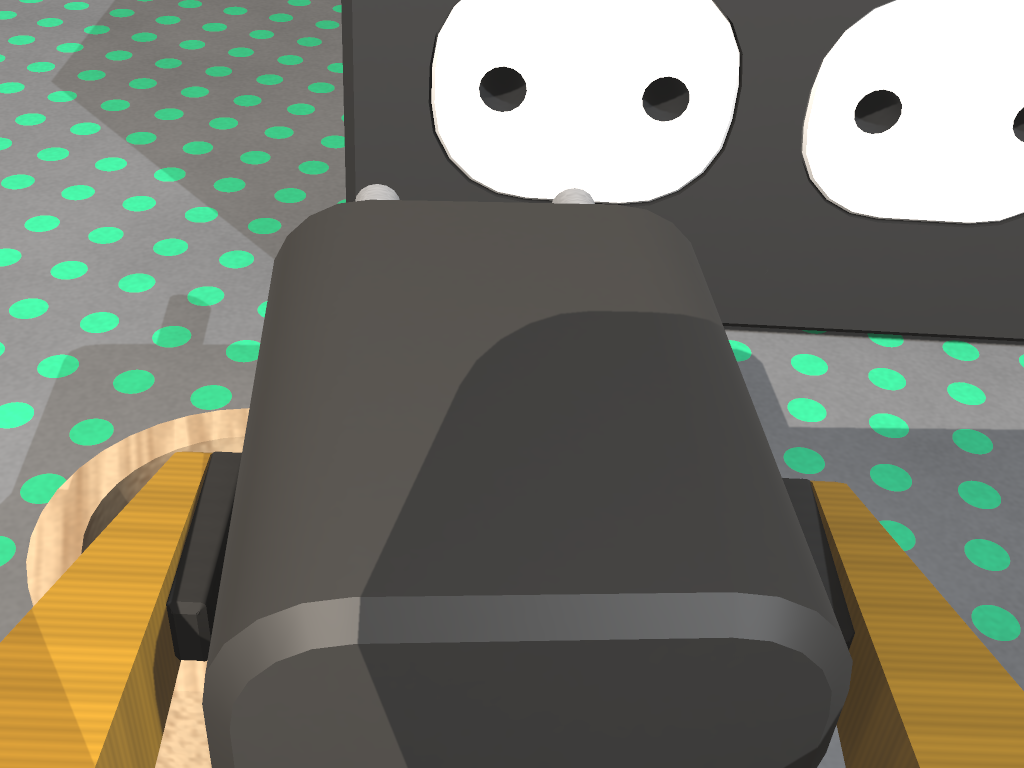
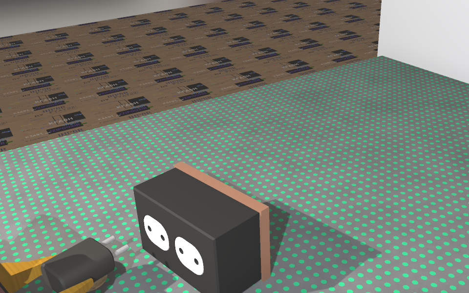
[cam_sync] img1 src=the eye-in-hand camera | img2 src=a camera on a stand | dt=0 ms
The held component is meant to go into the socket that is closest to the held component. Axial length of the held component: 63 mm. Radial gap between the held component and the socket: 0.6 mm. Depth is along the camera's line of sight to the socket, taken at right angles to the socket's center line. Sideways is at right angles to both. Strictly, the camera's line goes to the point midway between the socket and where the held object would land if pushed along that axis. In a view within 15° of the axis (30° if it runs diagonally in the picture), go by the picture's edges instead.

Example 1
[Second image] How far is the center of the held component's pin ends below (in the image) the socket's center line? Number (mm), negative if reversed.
-7.2
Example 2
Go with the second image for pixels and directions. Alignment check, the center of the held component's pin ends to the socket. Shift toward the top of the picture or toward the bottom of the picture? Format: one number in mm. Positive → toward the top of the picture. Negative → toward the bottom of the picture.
-7.2
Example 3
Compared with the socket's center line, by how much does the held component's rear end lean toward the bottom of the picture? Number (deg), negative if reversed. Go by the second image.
+2.5
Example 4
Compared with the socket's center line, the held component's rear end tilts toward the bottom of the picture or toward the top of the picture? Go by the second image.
down
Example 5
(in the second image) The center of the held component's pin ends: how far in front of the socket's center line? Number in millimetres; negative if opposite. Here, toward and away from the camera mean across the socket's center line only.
-9.6
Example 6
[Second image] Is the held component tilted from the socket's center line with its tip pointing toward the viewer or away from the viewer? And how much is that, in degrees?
away, 3.4°
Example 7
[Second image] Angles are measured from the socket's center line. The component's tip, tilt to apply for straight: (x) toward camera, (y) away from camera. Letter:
x
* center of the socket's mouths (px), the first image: (584, 94)
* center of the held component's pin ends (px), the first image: (475, 203)
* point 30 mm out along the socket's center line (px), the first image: (600, 221)
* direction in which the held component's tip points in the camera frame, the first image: [-0.07, -0.60, 0.79]
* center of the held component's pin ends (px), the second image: (121, 241)
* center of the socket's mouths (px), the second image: (156, 233)
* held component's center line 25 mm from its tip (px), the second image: (95, 256)
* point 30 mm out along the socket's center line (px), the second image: (125, 249)
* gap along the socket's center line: 26.9 mm
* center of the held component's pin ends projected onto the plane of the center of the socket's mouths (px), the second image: (147, 227)
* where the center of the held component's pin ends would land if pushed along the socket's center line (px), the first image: (481, 92)
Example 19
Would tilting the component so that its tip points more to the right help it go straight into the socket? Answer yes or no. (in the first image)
yes
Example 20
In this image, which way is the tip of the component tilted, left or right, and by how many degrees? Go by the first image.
Left, 4.2 degrees
